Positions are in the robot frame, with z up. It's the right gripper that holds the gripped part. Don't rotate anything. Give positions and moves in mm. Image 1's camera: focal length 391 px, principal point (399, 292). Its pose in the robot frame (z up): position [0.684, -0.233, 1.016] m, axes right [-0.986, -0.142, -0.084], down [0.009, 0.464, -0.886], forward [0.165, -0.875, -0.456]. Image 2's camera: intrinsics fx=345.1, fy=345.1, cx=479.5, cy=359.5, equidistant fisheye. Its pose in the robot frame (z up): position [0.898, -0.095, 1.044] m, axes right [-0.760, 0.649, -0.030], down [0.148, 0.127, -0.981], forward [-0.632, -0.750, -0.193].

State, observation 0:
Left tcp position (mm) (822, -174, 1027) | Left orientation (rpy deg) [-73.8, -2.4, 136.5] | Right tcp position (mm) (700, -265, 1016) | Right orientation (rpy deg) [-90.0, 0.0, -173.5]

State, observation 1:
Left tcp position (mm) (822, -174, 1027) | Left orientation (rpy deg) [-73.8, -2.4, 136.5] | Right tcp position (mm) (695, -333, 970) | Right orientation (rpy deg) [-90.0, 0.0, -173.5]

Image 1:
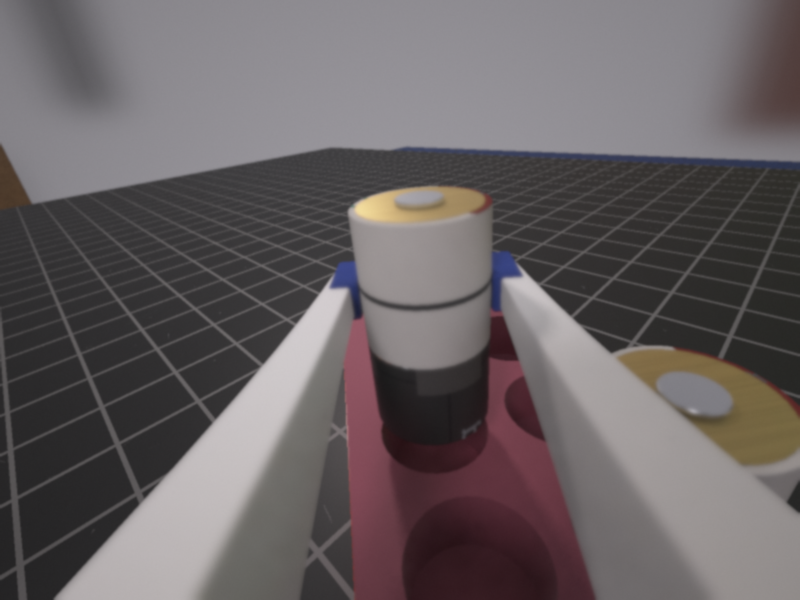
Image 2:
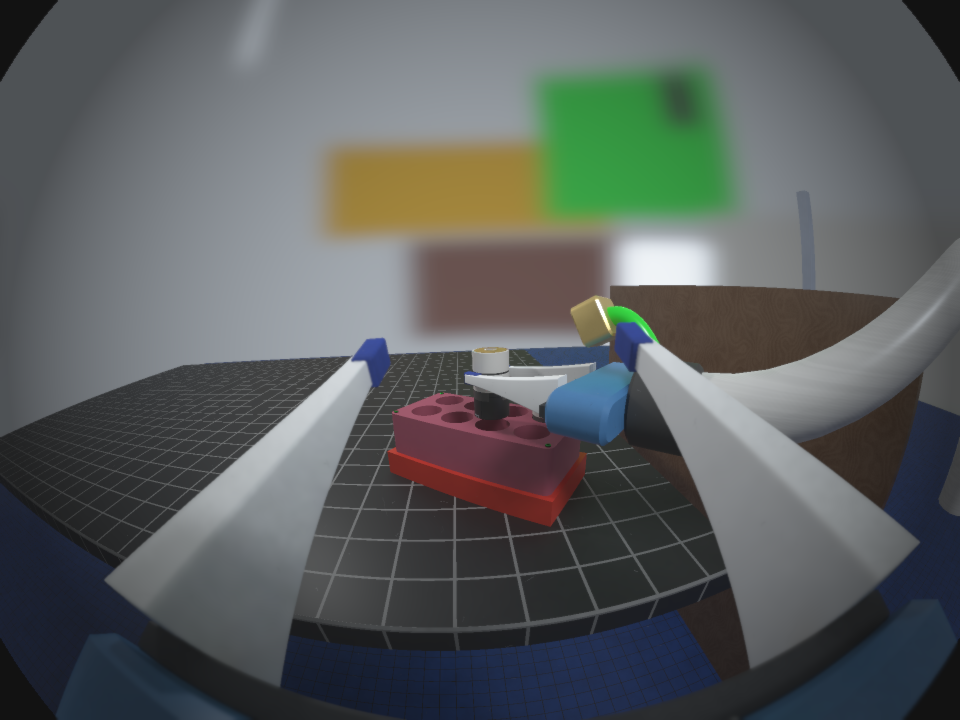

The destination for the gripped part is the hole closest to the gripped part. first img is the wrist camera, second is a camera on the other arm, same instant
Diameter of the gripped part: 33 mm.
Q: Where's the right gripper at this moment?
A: (695, -333, 970)
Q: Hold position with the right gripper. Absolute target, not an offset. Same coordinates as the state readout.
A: (695, -333, 970)
